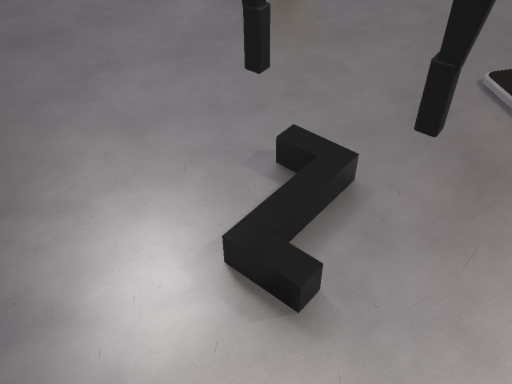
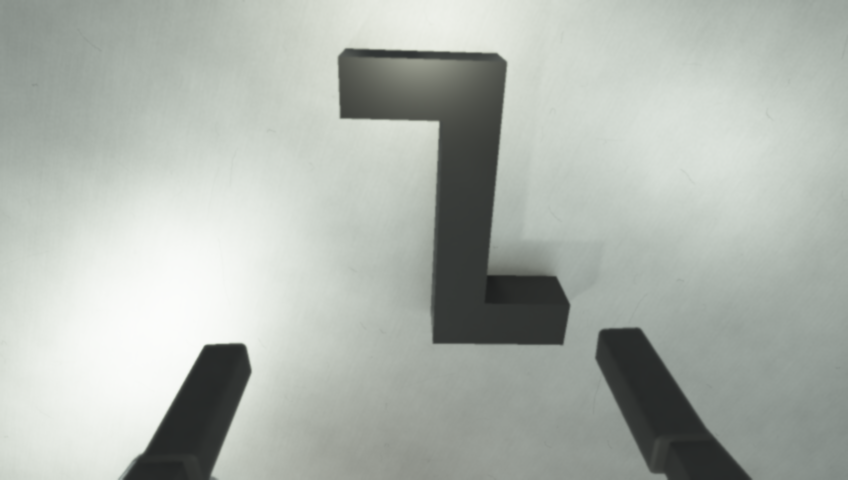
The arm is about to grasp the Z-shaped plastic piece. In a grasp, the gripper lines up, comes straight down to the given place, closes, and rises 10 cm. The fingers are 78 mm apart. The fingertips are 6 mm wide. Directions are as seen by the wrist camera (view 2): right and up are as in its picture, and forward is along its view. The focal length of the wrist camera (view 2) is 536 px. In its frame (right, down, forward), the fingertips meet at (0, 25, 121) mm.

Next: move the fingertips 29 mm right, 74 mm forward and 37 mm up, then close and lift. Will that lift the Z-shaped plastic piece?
Yes.

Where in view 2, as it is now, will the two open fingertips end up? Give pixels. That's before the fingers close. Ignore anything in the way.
(396, 211) and (610, 203)

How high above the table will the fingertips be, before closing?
4 mm

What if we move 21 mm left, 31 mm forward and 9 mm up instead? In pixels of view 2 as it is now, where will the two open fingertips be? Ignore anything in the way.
(210, 301) and (485, 290)

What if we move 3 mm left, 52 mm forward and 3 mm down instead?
(293, 332) and (535, 322)

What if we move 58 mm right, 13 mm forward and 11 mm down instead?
(498, 389) and (810, 377)

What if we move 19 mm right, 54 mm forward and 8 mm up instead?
(363, 295) and (602, 287)

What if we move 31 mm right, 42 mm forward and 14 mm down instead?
(396, 373) and (652, 363)

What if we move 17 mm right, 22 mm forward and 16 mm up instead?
(339, 280) and (631, 269)

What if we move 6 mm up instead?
(250, 328) and (596, 315)
